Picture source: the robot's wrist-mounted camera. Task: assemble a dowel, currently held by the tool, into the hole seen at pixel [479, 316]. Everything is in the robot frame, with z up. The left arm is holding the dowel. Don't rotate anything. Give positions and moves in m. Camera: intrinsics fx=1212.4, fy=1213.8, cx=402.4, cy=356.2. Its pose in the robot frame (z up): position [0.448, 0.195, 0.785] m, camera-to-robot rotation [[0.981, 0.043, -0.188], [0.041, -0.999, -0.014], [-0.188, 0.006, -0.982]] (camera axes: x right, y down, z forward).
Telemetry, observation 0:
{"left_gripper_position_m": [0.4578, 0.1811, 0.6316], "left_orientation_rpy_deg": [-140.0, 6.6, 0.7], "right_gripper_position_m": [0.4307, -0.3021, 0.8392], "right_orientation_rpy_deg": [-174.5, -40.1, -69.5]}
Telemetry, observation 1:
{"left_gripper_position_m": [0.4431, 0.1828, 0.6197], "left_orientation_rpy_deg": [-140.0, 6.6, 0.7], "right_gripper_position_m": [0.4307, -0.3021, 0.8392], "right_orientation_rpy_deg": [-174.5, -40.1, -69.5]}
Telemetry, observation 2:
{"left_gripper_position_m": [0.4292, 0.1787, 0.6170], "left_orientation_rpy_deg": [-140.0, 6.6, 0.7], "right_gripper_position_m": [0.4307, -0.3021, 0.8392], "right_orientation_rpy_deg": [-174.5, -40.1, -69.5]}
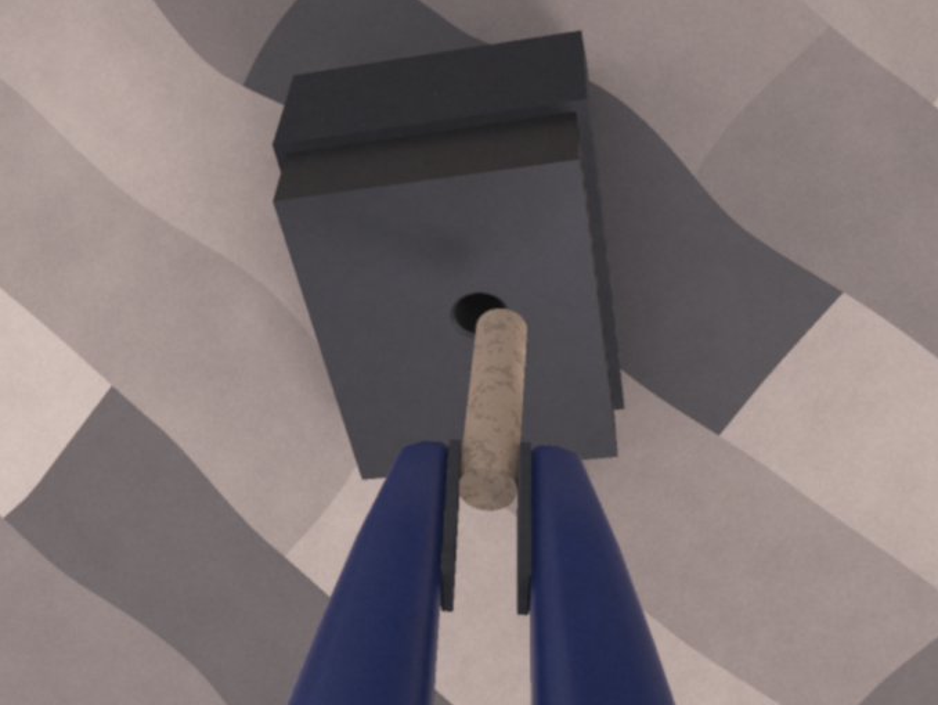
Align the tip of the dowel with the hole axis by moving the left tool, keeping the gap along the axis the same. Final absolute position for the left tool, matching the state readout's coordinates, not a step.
[0.4249, 0.1707, 0.6109]

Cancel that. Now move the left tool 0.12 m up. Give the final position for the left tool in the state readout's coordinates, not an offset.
[0.4292, 0.1787, 0.7370]

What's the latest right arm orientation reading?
[-174.5, -40.1, -69.5]
